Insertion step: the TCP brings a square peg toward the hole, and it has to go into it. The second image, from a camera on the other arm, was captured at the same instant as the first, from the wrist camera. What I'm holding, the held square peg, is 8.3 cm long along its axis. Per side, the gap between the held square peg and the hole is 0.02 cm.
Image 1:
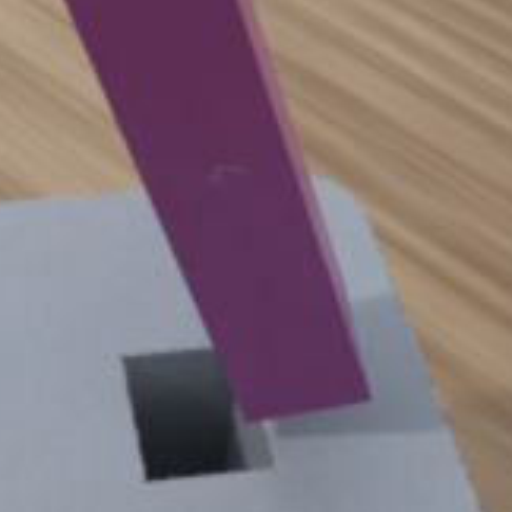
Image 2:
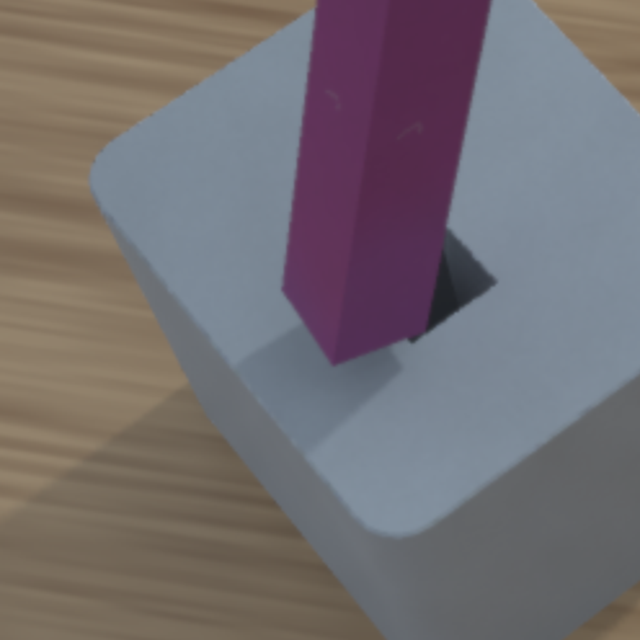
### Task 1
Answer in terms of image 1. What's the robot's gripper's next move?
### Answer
Tilt the square peg's top 17 degrees to the right and 8 degrees away from the viewer, pivoting on its tip. Roll it 6 degrees anticlockwise, as seen from its top. Shift the square peg 6.9 mm to the left and 4.0 mm toward the viewer. Then push it straight in.
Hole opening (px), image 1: (196, 408)
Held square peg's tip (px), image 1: (296, 351)
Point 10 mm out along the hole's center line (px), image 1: (206, 329)
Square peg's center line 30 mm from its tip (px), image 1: (205, 106)
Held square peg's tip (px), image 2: (353, 311)
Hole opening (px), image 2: (422, 276)
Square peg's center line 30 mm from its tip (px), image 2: (390, 82)
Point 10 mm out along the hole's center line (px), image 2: (407, 224)
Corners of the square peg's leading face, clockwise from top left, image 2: (281, 290), (373, 257), (425, 332), (332, 366)
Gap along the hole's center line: 4.4 mm
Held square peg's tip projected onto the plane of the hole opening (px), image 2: (361, 332)
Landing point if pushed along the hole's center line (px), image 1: (291, 384)

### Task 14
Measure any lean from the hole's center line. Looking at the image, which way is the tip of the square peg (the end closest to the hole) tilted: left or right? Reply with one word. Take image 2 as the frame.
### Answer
left
